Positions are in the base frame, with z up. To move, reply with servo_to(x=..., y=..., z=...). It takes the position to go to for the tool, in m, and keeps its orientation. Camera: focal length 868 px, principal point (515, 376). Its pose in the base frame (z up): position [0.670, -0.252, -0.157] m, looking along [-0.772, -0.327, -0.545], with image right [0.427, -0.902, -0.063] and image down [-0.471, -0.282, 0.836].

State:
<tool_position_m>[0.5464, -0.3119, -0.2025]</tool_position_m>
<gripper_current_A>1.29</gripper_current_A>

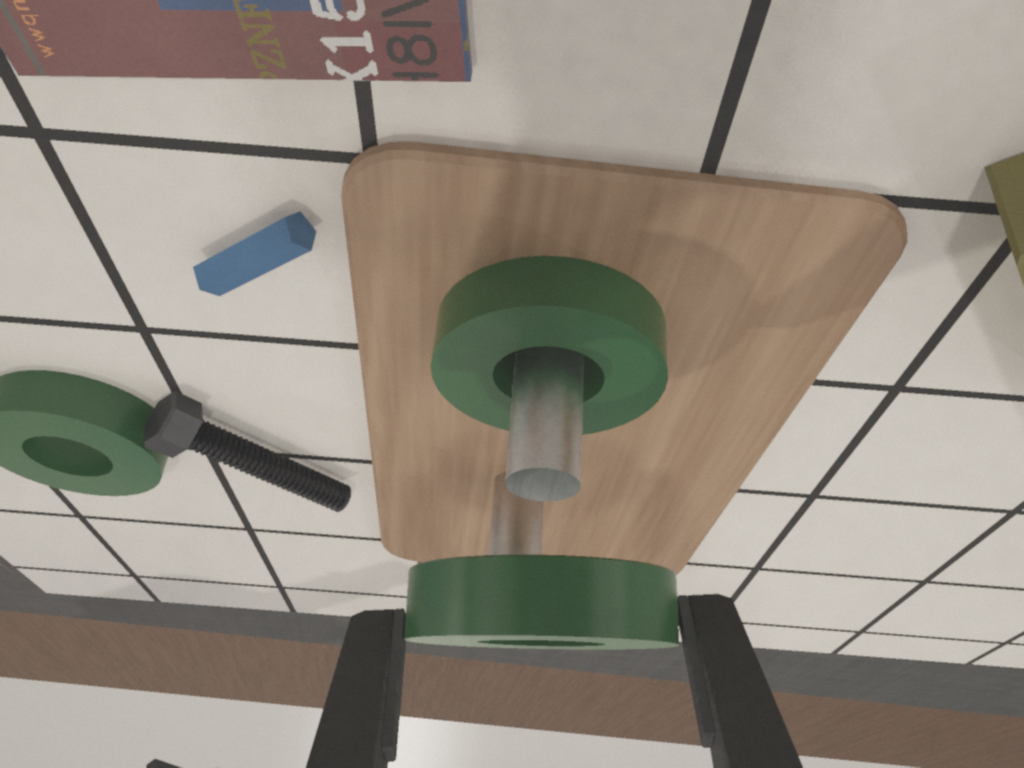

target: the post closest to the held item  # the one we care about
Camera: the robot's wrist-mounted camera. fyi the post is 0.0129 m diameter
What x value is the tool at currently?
0.5464 m

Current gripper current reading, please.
1.29 A

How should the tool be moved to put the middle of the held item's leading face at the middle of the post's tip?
servo_to(x=0.5487, y=-0.3102, z=-0.2170)
